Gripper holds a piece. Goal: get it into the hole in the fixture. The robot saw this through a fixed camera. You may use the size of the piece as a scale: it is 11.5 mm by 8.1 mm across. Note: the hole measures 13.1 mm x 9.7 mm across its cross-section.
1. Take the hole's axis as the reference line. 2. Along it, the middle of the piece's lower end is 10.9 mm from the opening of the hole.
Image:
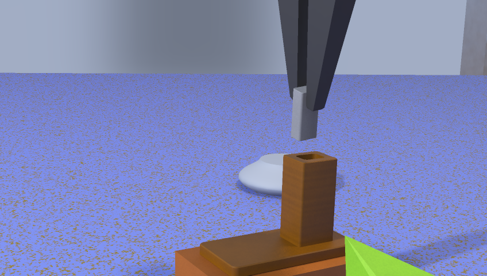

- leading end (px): (303, 136)
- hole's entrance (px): (310, 156)
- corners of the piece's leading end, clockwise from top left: (289, 136), (308, 131), (317, 137), (298, 141)
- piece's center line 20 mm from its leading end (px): (305, 100)
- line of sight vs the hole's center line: 76.3 deg
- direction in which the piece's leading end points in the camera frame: [-0.02, 0.91, 0.41]
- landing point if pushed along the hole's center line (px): (302, 157)
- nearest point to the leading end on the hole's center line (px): (311, 136)
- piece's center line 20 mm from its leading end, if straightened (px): (305, 98)

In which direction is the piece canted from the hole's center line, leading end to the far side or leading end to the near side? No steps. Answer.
far side

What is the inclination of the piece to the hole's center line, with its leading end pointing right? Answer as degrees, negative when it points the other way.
-0.8

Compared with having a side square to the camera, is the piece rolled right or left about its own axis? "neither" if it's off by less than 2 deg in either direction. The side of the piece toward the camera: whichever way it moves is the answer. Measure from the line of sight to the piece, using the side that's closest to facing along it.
right

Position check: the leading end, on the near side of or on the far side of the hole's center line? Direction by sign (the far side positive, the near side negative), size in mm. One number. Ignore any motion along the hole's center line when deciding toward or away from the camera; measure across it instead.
-2.5

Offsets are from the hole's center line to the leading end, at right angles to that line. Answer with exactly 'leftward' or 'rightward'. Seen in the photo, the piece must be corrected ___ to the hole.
rightward

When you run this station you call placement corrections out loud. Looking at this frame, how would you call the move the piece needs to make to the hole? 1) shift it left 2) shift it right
2
